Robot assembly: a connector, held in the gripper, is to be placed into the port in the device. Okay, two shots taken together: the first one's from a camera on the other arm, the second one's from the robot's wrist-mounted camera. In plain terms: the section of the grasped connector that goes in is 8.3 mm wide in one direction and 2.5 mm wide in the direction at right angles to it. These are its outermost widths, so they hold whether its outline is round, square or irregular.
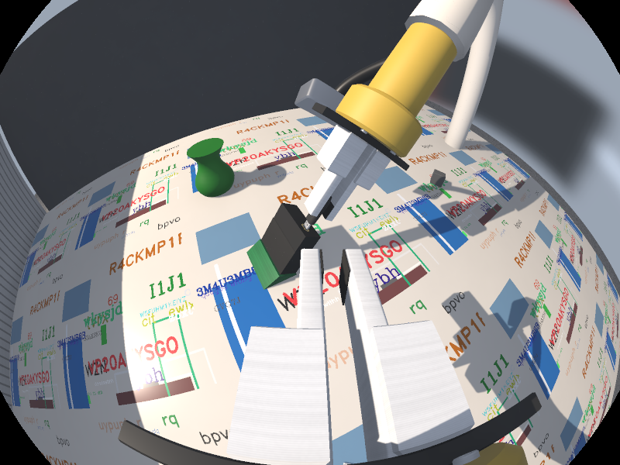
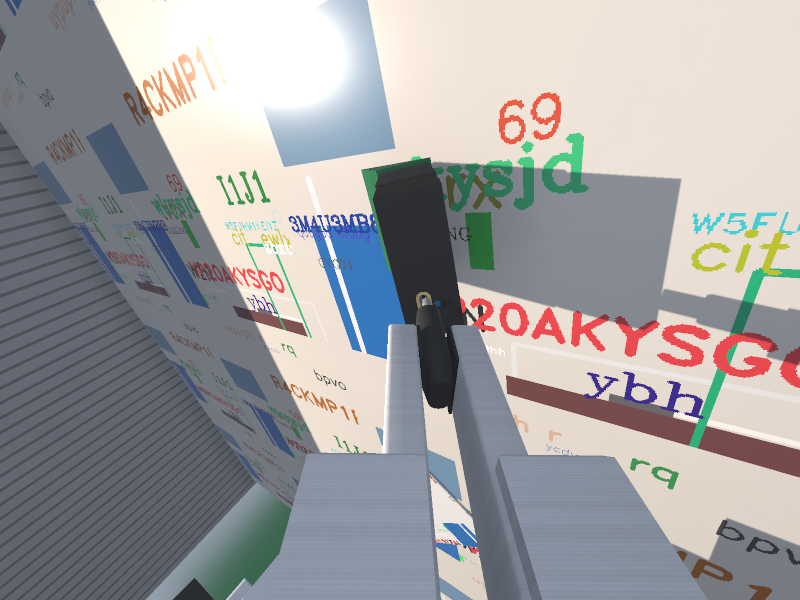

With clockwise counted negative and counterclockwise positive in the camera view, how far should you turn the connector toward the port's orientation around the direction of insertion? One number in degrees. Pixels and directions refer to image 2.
+14°

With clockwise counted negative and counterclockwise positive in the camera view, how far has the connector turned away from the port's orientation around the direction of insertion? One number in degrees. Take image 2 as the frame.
-14°

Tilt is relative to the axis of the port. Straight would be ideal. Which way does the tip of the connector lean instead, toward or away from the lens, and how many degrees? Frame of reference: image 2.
Toward the lens, 2°

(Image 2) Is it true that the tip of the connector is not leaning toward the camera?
No
